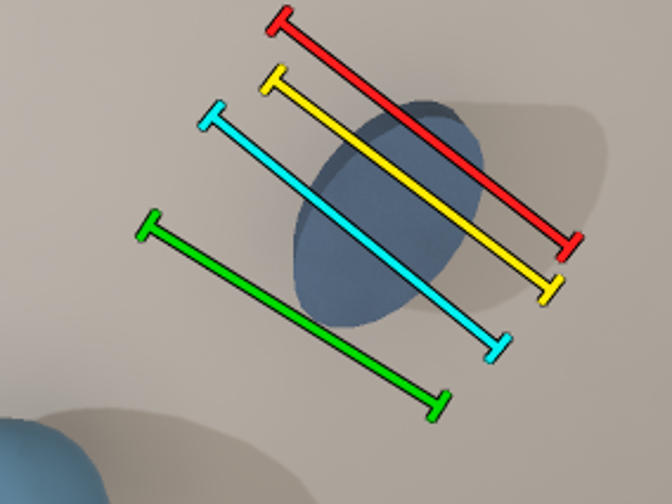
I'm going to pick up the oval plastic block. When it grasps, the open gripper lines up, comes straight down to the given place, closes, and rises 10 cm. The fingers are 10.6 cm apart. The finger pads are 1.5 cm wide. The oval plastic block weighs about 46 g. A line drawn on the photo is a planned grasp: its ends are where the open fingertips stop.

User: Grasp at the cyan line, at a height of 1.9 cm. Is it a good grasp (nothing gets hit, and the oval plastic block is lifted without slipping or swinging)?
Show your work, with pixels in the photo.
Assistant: Open fingertips: (211, 115) and (498, 348)
Way in: clear.
The fingers overlap it by 0.5 cm from their tips.
Width at the pads: 3.9 cm
Once gripped, the pads press on it head-on.
Weight: about 46 g
Center of mass: (383, 215), 0.7 cm horizontally from the middle of where it's gripped
The pads can hold that.
Answer: Yes
